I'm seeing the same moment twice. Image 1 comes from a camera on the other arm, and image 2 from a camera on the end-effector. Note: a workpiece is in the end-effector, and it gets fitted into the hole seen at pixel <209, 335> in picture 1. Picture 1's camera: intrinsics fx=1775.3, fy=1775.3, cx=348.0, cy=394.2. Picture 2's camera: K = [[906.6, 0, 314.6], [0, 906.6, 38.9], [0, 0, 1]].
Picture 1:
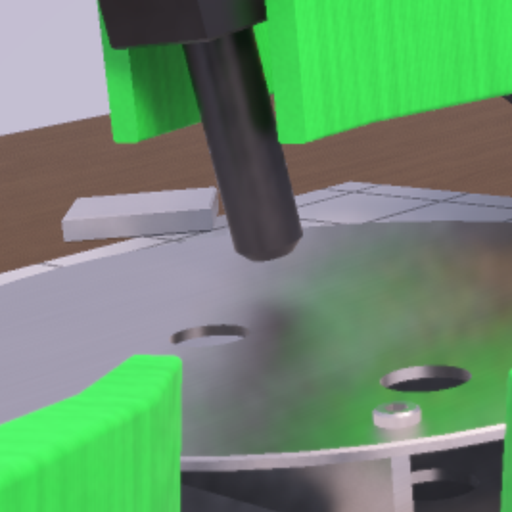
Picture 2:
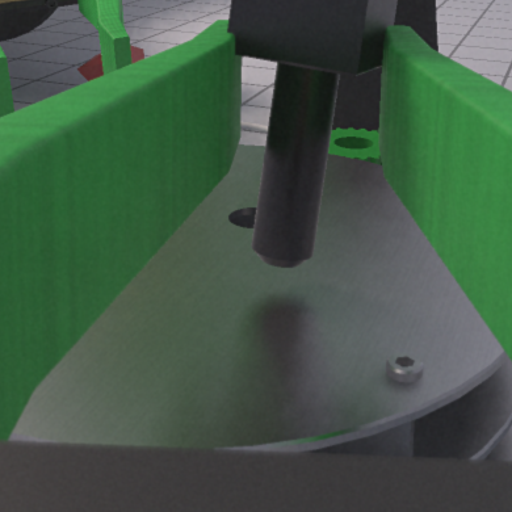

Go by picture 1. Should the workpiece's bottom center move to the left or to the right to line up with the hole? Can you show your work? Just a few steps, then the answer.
Bottom at [271, 254], hole at [209, 335]
Gap along the axis ≈ 4.4 mm
Pushed straight in, it lands at [274, 282]
Its miss has a component of 69.8 px to the right
Scale that way ≈ 6.87 px/mm
Offset = 69.8 / 6.87 = 10.2 mm
So: Left
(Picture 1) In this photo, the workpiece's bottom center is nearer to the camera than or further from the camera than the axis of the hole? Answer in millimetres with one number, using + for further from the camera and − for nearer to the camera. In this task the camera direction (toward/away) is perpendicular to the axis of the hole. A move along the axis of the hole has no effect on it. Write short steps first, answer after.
Picture 1: bottom at [271, 254], hole at [209, 335]
Picture 2: bottom at [280, 260], hole at [255, 217]
Let g be the gap along the axis, d the offset away from picture 1's camera, and s the offset to the right in picture 1
s ≈ 10.2 mm
In picture 1 it looks 11.3 mm out along the axis: 0.97 g + 0.25 d - 0.01 s = 11.3
In picture 2 it looks -7.2 mm out along the axis: 0.92 g - 0.34 d - 0.18 s = -7.2
Solving: g = 4.5 mm, d = 28.0 mm
So: +28.0
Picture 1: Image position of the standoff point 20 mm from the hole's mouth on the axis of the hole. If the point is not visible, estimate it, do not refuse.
[194, 192]
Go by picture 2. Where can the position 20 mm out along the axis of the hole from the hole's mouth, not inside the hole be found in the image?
[257, 123]
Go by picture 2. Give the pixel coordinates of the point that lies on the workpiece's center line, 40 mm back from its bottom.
[313, 31]
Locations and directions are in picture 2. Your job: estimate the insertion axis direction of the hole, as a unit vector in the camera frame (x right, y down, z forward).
[-0.03, 0.98, 0.20]
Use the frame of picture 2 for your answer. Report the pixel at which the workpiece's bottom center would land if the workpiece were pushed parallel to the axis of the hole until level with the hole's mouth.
[280, 284]
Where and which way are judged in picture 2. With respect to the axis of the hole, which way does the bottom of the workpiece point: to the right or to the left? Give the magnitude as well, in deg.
Left, 7 degrees
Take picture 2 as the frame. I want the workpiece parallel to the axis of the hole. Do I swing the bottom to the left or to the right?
Right
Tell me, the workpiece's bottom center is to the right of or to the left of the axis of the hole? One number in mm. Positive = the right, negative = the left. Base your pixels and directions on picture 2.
+4.9
